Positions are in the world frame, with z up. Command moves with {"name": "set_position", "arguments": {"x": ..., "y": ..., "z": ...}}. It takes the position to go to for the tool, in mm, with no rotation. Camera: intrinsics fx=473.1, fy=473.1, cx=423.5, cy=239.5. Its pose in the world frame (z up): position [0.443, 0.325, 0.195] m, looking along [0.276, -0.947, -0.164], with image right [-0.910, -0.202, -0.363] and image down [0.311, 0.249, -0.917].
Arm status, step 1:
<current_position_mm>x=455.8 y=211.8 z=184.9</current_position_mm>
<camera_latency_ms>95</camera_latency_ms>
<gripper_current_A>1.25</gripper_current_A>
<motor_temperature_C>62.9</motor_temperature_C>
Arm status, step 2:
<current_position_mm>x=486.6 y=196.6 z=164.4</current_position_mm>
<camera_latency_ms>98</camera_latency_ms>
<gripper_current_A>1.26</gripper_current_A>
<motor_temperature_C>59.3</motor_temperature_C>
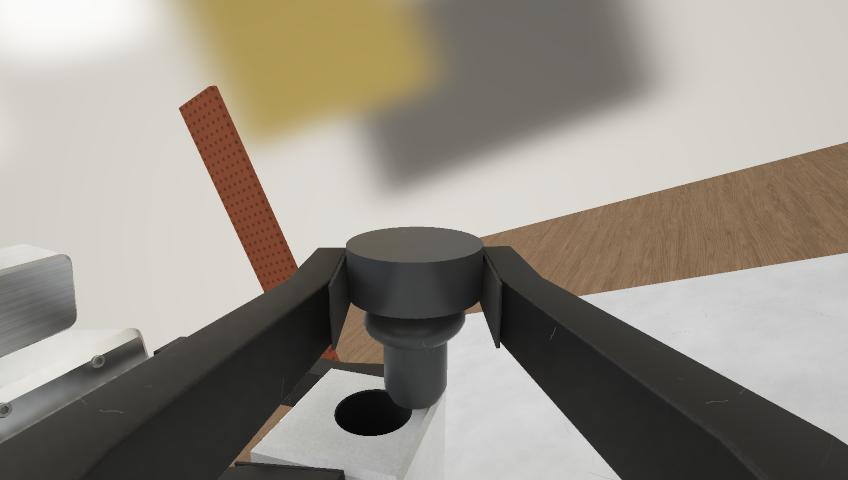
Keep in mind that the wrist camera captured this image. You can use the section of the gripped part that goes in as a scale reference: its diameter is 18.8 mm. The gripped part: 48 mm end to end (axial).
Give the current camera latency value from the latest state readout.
98 ms
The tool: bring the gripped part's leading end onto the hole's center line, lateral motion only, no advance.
{"name": "set_position", "arguments": {"x": 496.3, "y": 205.6, "z": 168.3}}
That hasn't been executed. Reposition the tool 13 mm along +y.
{"name": "set_position", "arguments": {"x": 486.6, "y": 209.6, "z": 164.4}}
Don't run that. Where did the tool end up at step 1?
x=455.8 y=211.8 z=184.9
